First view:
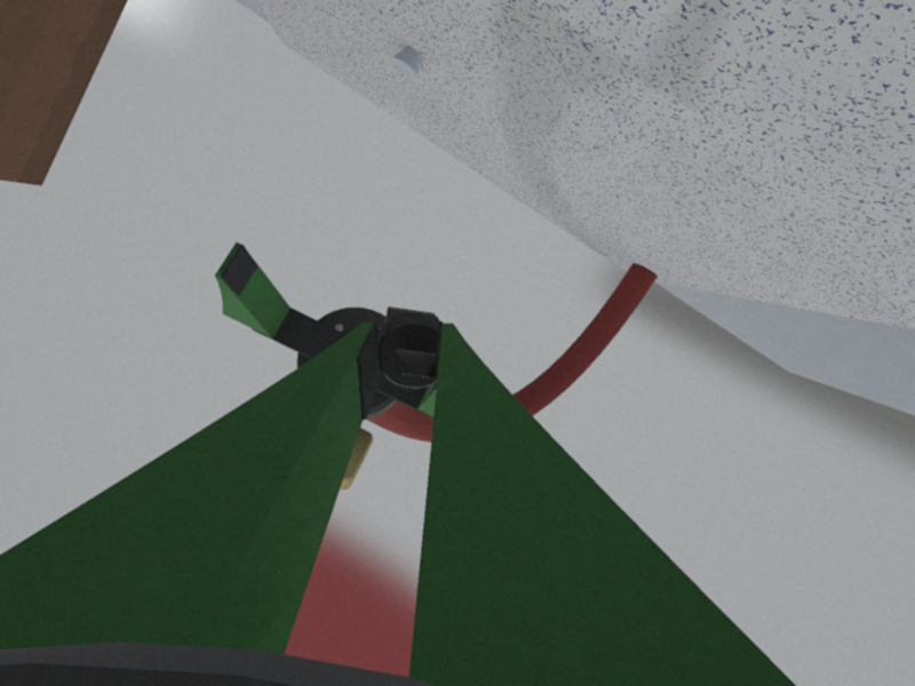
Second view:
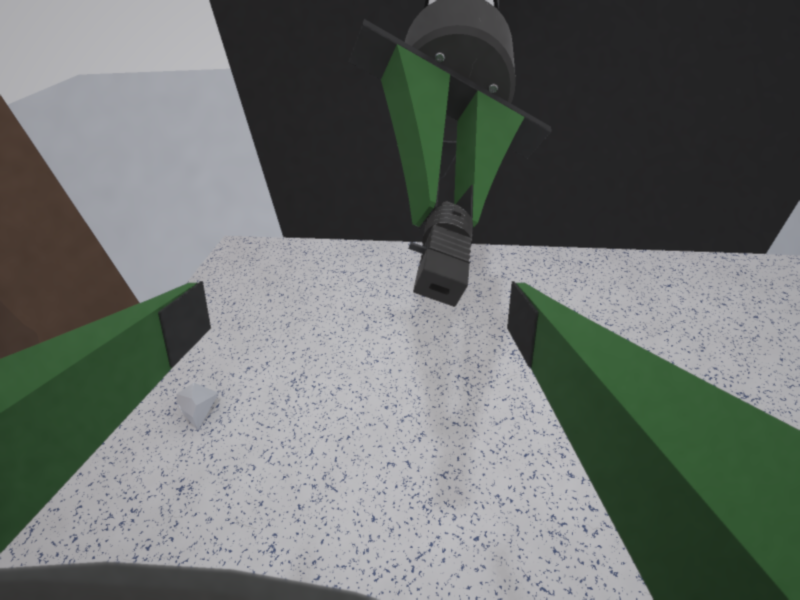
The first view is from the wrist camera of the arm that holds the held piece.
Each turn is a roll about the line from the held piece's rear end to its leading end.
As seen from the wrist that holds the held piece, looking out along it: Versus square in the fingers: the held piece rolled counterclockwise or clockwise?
Clockwise
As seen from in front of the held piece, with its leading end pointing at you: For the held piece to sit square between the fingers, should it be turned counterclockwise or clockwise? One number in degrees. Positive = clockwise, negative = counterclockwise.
+9.3
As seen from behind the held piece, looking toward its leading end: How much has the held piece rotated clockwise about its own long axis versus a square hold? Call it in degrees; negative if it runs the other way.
+9.3
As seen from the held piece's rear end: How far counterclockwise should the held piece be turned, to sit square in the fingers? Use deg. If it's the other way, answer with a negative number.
+9.3
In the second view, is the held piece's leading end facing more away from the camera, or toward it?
Toward
